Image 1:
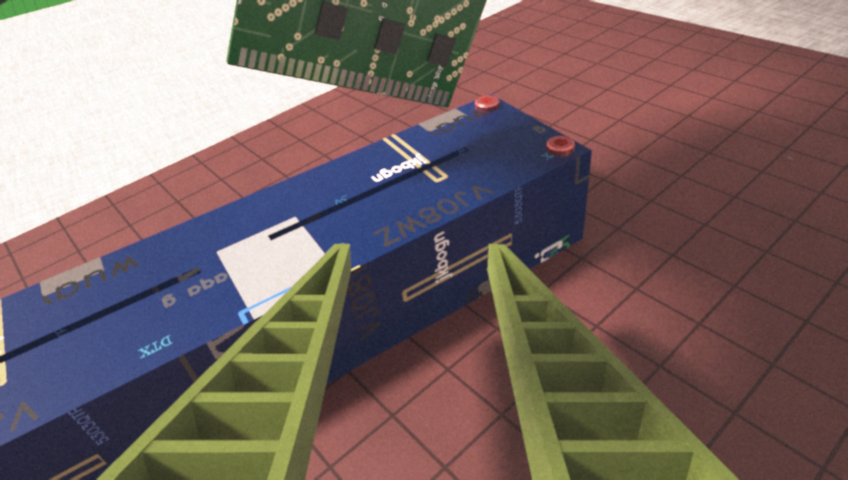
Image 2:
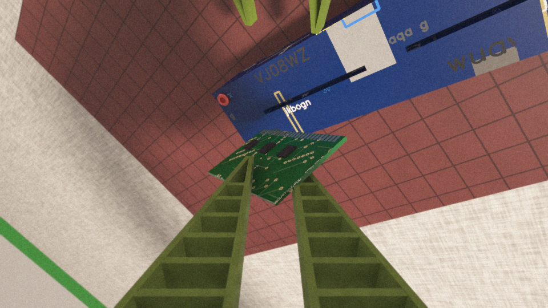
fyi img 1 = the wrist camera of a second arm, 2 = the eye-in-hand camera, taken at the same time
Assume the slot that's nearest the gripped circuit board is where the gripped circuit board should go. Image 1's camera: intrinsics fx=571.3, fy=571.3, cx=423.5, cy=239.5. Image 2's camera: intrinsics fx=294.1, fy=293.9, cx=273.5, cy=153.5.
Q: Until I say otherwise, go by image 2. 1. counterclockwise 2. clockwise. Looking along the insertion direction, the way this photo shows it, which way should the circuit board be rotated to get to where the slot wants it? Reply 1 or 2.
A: 1
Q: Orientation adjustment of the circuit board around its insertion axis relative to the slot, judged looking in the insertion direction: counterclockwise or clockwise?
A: counterclockwise
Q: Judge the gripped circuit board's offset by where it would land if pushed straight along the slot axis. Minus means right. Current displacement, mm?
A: -3 mm
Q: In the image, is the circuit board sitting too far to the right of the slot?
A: Yes
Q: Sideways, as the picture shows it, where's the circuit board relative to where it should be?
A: Too far right
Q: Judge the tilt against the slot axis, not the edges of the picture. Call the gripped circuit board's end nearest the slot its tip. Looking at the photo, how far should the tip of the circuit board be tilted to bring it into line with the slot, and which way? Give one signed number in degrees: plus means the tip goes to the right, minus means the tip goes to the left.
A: -24°
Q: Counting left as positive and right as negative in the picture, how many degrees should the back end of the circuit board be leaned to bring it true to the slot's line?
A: -24°
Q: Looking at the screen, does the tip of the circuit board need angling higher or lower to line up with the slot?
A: Lower
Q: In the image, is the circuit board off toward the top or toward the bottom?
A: Bottom
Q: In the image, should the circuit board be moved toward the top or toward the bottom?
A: Top
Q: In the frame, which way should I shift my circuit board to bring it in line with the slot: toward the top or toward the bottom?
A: top
